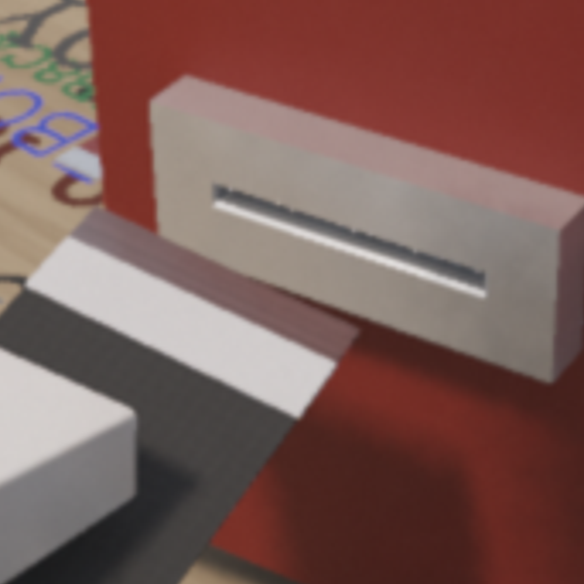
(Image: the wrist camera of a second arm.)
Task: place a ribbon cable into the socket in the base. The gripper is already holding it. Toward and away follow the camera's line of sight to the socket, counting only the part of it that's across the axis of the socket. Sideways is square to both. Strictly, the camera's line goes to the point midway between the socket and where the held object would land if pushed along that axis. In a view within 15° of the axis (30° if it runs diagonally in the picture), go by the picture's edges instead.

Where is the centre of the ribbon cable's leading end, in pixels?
(224, 268)
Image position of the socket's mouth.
(344, 237)
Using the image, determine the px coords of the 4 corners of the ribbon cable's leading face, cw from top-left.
(100, 207), (354, 326), (354, 331), (100, 212)
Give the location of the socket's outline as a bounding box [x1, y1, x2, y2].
[214, 186, 483, 293]
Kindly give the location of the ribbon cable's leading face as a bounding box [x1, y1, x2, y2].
[100, 207, 354, 331]
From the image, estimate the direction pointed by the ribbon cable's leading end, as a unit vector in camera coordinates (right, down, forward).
[0.49, -0.60, 0.63]
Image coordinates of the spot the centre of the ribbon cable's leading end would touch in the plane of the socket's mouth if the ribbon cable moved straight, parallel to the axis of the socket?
(283, 218)
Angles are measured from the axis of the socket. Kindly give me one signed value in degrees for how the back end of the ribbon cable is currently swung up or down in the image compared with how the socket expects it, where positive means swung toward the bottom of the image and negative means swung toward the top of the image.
+9°
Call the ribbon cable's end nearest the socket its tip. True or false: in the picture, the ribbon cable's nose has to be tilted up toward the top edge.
False
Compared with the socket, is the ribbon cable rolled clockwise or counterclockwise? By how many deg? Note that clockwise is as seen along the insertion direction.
Clockwise, 12°
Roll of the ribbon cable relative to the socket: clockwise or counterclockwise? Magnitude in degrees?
Clockwise, 12°
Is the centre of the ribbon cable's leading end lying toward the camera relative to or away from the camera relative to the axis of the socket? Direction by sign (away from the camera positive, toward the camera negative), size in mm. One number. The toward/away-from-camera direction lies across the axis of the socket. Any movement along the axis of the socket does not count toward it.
+3.8
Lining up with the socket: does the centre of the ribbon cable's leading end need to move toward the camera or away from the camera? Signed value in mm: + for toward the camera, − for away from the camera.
+3.8
